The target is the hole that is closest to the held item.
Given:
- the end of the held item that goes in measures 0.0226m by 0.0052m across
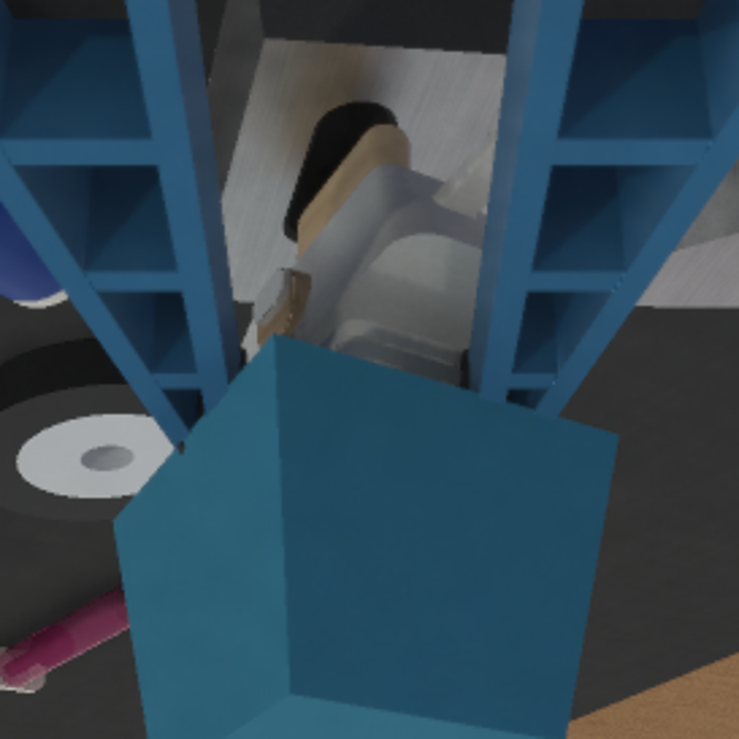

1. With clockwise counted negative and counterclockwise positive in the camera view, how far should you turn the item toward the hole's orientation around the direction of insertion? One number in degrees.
+14°
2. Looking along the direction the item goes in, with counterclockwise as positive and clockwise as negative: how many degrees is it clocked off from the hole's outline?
-14°
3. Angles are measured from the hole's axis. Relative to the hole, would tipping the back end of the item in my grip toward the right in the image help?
Yes
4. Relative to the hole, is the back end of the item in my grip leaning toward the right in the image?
No
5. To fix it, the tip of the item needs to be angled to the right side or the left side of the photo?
It needs to be angled to the left side.
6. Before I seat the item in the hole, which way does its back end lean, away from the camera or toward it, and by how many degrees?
Toward the camera, by 3 degrees.
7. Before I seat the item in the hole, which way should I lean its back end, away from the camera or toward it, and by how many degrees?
Away from the camera, by 3 degrees.
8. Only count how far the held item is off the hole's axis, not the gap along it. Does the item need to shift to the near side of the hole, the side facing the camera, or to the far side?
far
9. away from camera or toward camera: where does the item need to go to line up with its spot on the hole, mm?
away from camera, 4 mm
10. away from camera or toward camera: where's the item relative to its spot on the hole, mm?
toward camera, 4 mm
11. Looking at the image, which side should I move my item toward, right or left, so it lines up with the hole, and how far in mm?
Left, 2 mm
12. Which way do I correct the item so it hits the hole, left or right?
left
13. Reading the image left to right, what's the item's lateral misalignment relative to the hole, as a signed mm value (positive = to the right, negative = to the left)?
+2 mm
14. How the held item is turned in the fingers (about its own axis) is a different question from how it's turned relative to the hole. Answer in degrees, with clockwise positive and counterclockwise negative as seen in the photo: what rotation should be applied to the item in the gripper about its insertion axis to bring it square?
-28°
